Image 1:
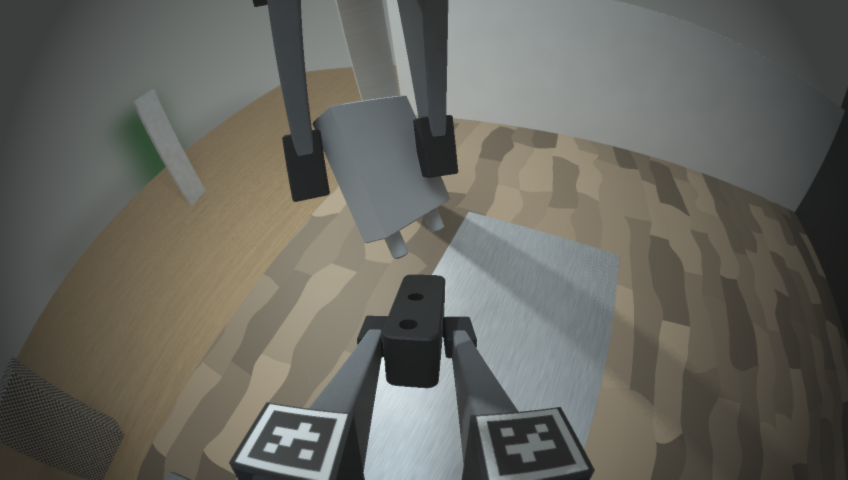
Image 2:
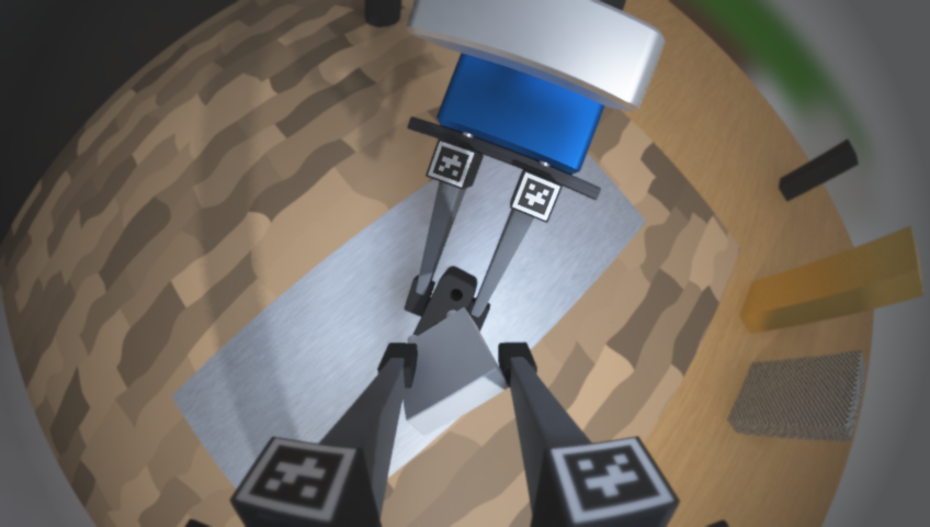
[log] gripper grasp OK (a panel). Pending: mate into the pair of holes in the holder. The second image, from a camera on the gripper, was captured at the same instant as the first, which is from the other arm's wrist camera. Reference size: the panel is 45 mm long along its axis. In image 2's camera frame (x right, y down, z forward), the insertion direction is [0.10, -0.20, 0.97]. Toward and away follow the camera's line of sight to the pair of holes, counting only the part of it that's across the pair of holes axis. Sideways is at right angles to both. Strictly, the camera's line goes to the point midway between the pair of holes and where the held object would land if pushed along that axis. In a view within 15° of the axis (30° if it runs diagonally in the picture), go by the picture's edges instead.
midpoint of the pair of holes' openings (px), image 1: (412, 309)
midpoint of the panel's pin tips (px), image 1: (420, 242)
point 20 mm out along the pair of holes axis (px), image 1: (411, 253)
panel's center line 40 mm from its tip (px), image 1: (368, 121)
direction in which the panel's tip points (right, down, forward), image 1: [0.39, 0.89, 0.23]
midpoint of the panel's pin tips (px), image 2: (432, 327)
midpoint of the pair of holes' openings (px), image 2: (447, 312)
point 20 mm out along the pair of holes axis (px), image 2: (440, 327)
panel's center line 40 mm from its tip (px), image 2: (454, 393)
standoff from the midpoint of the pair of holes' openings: 23.6 mm
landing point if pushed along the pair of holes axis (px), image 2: (441, 309)
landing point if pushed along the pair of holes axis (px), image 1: (421, 309)
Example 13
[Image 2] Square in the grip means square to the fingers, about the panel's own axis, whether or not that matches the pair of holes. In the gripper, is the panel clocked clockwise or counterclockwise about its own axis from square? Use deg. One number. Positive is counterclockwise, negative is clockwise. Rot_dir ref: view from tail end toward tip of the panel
29
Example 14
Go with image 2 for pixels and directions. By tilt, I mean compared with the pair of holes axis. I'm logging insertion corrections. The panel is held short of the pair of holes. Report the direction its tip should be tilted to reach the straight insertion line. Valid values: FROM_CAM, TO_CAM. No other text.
FROM_CAM
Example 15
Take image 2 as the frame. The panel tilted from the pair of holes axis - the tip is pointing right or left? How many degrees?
left, 23°
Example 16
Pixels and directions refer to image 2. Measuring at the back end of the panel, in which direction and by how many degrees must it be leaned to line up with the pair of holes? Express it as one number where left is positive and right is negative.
+23°
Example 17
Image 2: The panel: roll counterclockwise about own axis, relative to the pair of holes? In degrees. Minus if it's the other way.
-33
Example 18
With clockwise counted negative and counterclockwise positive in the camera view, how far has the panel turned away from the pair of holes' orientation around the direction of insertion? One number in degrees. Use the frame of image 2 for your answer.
-33°
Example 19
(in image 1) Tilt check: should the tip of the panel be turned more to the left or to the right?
left
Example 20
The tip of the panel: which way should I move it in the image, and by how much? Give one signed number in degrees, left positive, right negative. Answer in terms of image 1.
22°
